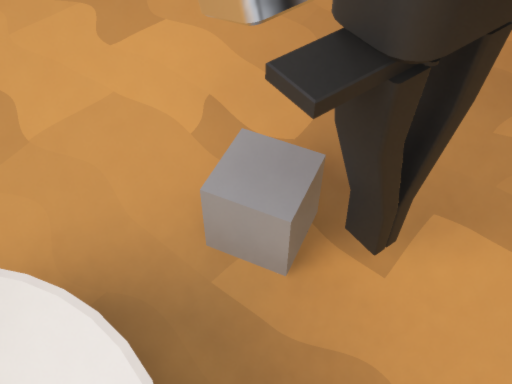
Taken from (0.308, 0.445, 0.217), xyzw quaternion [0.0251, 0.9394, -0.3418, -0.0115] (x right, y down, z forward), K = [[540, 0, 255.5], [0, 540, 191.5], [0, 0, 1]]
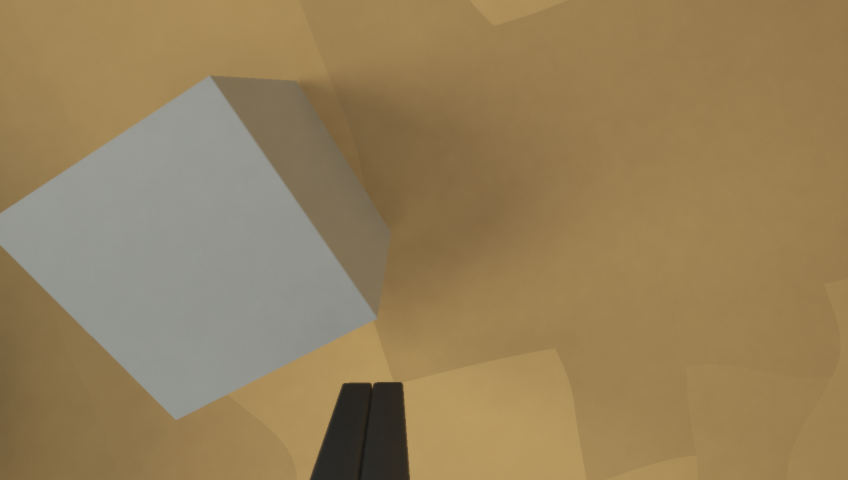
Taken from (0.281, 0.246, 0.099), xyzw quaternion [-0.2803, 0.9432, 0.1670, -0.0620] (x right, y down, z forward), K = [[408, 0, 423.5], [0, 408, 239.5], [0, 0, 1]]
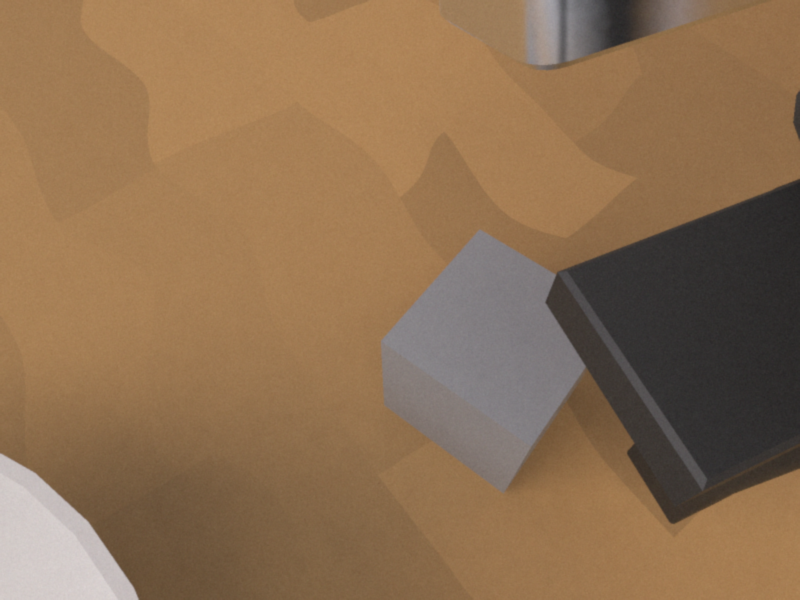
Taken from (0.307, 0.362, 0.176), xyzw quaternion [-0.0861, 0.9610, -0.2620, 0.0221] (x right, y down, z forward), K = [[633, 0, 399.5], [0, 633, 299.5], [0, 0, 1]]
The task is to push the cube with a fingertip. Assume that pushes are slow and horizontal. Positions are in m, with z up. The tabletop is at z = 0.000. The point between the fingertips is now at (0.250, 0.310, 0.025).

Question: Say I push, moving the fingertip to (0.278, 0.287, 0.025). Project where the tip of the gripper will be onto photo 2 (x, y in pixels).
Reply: (314, 280)

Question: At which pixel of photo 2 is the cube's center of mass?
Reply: (243, 230)

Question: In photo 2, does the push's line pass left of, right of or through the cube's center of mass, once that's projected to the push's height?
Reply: Right of it

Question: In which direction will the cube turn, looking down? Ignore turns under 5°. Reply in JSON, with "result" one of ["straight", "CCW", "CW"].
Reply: {"result": "CCW"}

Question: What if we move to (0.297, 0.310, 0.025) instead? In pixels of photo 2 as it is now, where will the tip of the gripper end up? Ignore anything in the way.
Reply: (177, 319)
